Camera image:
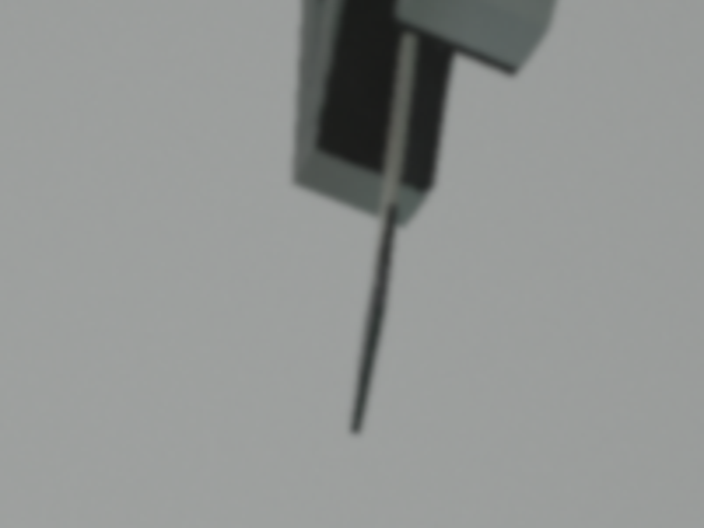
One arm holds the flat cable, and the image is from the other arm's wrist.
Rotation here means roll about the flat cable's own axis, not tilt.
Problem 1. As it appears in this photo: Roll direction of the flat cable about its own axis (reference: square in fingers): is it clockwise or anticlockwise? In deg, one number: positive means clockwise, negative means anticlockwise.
-18
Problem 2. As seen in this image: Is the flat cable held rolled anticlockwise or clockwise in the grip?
Anticlockwise
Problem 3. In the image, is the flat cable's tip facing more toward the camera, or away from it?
Toward
